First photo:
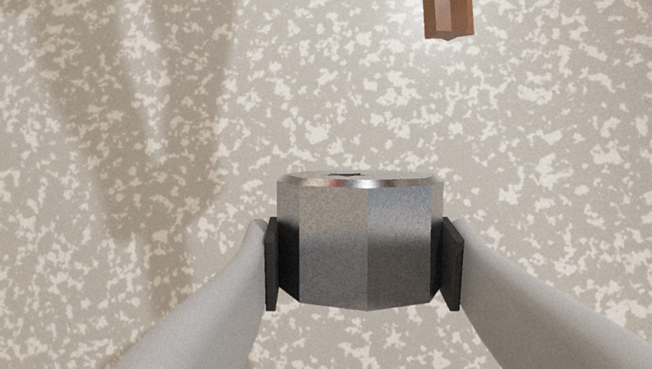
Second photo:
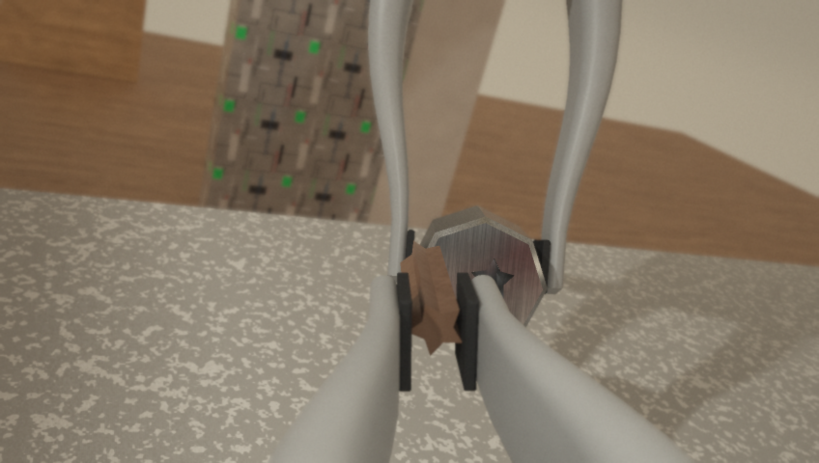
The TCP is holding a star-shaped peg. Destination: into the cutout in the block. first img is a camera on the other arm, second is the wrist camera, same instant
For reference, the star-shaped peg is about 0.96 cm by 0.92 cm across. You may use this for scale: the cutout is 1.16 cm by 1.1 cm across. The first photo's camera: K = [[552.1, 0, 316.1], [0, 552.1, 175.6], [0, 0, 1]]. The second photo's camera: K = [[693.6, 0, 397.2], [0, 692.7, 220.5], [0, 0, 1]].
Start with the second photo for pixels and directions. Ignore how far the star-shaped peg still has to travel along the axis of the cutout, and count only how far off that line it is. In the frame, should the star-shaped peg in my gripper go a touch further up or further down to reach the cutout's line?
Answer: down
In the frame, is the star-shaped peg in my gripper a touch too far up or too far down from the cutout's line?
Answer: up
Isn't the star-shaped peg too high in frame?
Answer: Yes
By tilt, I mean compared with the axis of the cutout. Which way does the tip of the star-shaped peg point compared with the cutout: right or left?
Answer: Left
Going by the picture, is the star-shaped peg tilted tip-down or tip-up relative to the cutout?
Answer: tip-up
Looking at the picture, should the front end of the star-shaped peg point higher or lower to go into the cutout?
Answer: lower
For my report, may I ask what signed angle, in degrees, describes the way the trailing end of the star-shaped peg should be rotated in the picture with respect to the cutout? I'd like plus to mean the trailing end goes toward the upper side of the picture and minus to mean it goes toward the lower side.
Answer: +5°
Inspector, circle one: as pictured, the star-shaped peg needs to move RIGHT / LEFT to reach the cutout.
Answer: Right
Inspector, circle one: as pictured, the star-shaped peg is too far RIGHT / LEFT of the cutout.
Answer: Left
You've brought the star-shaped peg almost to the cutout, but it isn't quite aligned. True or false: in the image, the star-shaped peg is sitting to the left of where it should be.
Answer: True
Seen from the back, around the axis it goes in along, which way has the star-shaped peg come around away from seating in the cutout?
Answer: Counterclockwise
